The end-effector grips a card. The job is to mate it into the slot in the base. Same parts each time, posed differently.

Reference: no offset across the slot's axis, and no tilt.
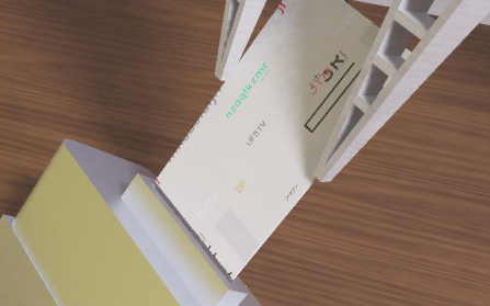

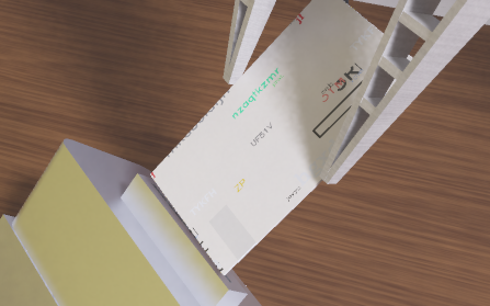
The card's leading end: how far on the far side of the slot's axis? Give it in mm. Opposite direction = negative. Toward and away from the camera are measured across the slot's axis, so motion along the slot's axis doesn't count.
-3.8

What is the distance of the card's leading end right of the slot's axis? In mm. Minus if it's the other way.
-3.1

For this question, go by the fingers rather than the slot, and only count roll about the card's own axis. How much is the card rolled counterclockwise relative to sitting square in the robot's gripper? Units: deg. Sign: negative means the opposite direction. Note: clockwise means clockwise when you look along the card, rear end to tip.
0

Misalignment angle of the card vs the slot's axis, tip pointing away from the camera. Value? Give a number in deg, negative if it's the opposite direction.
-6
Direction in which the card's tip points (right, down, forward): [-0.69, 0.66, 0.30]

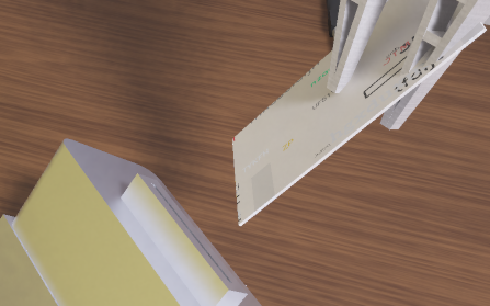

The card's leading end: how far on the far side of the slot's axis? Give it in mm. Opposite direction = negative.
2.5

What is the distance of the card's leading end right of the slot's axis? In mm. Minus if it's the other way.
1.9

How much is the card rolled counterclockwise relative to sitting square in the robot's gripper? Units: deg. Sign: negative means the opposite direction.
-29

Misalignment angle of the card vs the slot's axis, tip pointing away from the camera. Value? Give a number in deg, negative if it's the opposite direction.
7
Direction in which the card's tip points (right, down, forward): [-0.70, 0.51, 0.50]

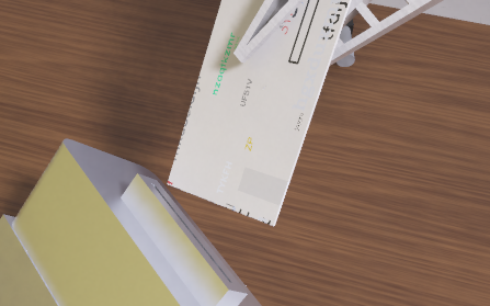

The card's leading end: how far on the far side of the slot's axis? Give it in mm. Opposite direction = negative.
7.5

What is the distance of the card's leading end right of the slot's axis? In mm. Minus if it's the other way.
2.0

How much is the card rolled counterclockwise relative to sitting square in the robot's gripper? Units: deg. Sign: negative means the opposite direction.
-30

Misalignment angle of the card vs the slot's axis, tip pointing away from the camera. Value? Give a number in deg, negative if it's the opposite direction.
-11
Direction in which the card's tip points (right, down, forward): [-0.29, 0.92, 0.25]

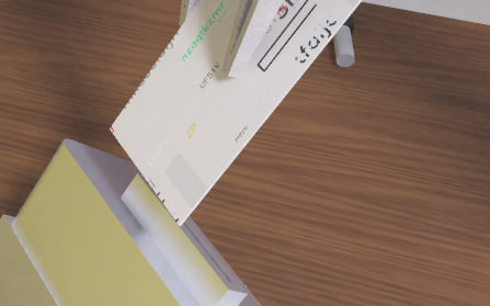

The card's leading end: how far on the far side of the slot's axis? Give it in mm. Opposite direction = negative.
-5.2

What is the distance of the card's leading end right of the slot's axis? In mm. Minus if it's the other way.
-24.3

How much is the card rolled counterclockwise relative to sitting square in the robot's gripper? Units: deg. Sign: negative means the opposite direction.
8
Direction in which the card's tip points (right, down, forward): [-0.60, 0.69, 0.40]

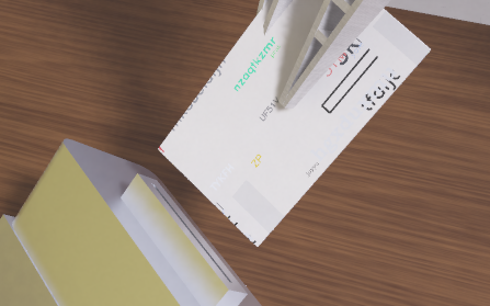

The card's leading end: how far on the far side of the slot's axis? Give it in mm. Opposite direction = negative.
21.0

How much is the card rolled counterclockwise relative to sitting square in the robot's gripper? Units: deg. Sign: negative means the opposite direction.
22

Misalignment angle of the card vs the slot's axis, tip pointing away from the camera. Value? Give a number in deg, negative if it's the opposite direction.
1
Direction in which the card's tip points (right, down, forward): [-0.60, 0.68, 0.42]

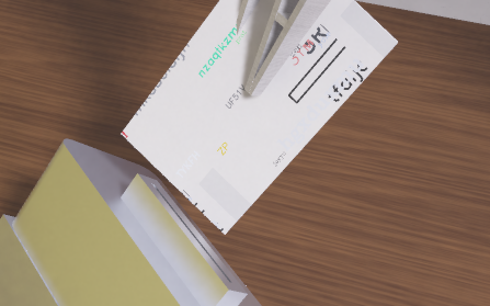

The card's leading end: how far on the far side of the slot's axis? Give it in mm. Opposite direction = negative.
18.7

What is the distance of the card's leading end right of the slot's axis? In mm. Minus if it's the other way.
-14.9

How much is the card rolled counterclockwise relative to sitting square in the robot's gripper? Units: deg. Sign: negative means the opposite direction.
30

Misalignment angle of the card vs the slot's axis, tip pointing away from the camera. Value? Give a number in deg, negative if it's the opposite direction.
3
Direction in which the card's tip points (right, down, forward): [-0.61, 0.65, 0.45]

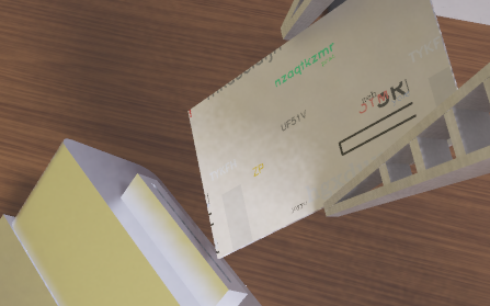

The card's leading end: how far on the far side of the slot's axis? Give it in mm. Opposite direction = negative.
-6.4

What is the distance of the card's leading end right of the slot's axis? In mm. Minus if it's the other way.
-6.2

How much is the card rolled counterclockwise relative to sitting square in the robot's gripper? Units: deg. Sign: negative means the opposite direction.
0

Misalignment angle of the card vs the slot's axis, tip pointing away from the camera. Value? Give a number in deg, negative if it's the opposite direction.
22
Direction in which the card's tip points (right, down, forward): [-0.70, 0.29, 0.65]
